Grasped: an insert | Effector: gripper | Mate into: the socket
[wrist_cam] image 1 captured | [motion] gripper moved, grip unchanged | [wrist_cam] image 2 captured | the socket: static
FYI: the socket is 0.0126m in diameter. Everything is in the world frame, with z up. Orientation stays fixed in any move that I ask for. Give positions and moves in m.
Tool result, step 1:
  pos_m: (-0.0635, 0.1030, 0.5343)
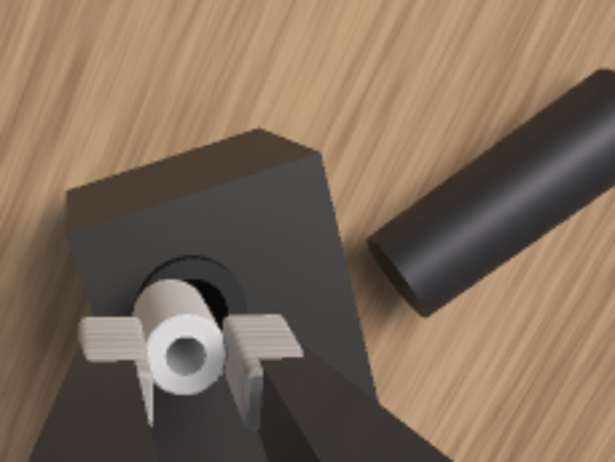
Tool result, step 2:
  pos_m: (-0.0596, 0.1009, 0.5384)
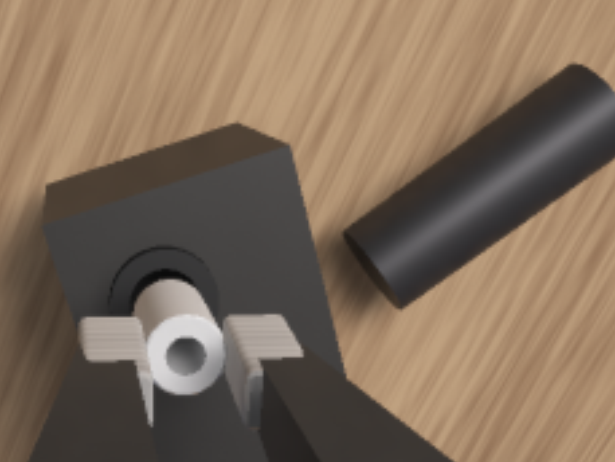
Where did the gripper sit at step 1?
(-0.0635, 0.1030, 0.5343)
